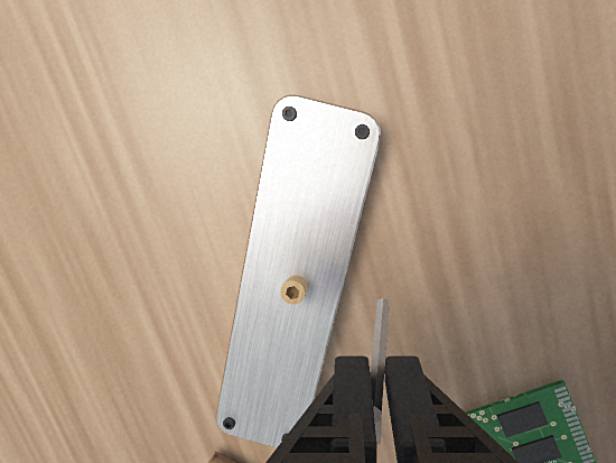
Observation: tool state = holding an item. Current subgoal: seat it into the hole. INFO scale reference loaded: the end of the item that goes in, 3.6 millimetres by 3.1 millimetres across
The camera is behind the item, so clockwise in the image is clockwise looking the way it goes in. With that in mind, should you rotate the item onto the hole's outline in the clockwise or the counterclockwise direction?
Rotate it in the clockwise direction.

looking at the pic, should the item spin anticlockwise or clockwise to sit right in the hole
clockwise

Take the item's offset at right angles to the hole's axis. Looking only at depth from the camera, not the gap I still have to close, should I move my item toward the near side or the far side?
Toward the far side.

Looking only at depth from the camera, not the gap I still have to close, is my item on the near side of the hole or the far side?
It's on the near side.

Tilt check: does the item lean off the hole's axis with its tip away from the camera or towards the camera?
towards

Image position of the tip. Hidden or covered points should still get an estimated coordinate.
(383, 301)

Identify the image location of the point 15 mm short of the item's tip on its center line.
(379, 351)

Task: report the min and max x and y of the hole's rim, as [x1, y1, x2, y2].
[285, 286, 299, 299]

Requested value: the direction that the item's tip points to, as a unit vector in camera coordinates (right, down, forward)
[0.13, -0.68, 0.72]

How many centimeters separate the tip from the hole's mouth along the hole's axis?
1.2 cm

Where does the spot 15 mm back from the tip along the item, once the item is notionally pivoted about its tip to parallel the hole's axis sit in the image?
(383, 326)

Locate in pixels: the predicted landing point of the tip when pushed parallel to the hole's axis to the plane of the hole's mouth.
(383, 286)
